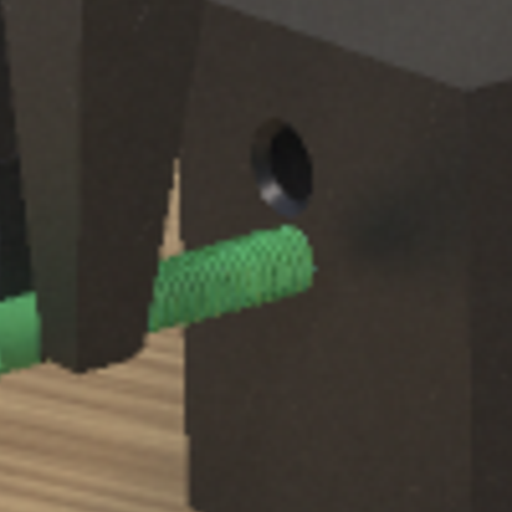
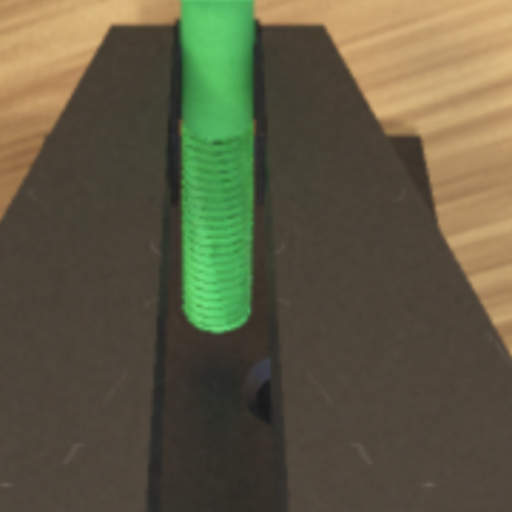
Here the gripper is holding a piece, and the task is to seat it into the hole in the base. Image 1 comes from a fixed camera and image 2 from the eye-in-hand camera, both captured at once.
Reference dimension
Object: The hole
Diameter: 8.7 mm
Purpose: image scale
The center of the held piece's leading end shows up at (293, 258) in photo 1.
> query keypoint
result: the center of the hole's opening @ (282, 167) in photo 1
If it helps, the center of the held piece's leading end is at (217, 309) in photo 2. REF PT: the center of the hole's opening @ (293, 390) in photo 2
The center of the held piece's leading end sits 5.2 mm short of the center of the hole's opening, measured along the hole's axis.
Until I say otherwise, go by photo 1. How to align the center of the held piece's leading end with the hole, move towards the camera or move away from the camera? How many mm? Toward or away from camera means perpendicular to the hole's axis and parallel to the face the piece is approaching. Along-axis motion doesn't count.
away, 4.9 mm
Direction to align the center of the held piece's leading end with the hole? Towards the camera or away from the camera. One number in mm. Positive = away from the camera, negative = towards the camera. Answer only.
4.9
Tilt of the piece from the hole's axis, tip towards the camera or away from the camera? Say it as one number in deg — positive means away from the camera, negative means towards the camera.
0
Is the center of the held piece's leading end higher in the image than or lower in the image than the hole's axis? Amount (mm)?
lower, 10.4 mm
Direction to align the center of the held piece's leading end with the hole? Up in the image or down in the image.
up
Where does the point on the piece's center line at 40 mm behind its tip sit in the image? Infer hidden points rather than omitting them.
(8, 336)
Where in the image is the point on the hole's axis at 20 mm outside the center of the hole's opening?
(144, 203)
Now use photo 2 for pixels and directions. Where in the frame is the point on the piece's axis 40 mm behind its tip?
(217, 17)
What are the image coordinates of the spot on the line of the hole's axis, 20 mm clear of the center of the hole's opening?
(297, 253)
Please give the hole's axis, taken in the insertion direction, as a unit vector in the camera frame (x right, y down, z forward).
[0.00, 0.89, 0.46]
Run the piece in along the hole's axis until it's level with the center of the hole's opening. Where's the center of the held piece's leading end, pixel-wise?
(217, 342)
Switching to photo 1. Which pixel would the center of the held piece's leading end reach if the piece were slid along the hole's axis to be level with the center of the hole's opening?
(329, 248)
